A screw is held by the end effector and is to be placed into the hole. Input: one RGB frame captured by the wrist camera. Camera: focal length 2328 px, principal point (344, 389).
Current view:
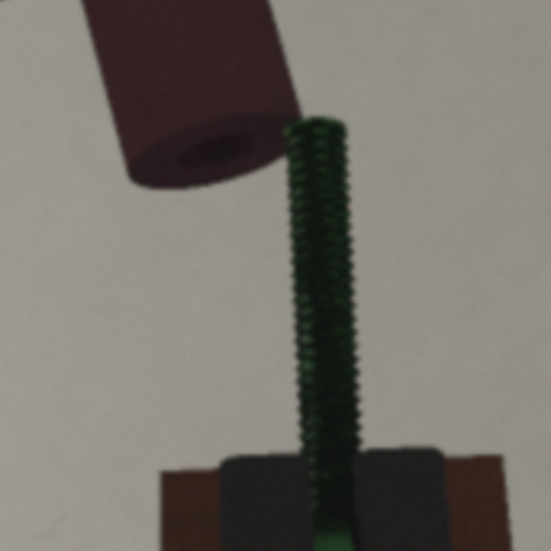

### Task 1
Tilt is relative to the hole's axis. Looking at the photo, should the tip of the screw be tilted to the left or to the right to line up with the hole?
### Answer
To the left.
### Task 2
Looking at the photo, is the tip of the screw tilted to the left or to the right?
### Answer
To the right.
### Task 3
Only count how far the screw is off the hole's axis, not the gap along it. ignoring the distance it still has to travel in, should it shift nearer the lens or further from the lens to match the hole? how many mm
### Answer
further from the lens, 2.9 mm
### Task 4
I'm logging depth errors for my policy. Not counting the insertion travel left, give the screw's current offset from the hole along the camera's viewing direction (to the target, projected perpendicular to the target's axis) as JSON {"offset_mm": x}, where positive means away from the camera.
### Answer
{"offset_mm": -2.9}
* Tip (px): (315, 126)
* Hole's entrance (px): (217, 152)
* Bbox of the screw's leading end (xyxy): [284, 115, 347, 138]
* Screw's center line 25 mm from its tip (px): (335, 525)
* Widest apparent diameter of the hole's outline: 81 px
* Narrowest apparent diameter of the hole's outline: 28 px
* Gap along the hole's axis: 1.2 mm
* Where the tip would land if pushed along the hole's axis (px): (310, 109)
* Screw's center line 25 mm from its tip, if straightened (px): (427, 512)
